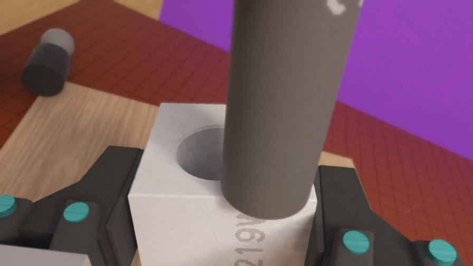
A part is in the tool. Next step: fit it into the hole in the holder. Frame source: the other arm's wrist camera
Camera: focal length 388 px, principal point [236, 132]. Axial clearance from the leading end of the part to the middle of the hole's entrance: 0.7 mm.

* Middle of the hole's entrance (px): [219, 149]
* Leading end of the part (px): [264, 186]
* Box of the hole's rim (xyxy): [176, 126, 261, 178]
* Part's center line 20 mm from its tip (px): [278, 104]
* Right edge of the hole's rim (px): [261, 151]
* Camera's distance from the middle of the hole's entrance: 9.0 cm
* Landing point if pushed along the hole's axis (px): [264, 188]
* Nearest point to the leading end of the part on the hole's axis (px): [218, 147]
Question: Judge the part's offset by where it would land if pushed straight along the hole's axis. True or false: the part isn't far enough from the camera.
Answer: True
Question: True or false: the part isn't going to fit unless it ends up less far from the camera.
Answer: False
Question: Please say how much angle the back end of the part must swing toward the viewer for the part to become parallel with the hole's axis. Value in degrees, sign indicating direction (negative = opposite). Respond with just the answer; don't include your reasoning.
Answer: -2
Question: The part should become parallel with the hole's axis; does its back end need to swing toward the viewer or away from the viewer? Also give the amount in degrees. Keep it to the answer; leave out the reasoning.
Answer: Away, 2°
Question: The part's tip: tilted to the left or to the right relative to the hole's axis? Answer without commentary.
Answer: Left
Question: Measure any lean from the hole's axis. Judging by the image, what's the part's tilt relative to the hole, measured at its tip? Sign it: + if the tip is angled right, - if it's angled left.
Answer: -3°
